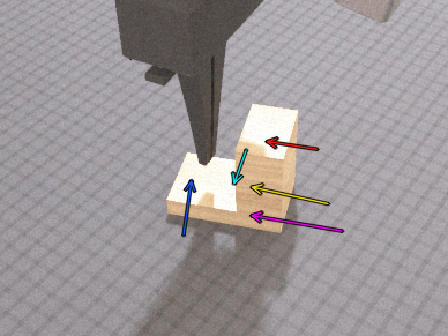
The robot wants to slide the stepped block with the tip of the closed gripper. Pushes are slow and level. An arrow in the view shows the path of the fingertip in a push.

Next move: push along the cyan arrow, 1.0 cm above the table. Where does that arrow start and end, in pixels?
From (246, 150) to (234, 183)

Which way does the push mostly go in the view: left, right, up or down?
down

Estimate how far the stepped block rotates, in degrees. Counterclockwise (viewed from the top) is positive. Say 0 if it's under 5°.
25
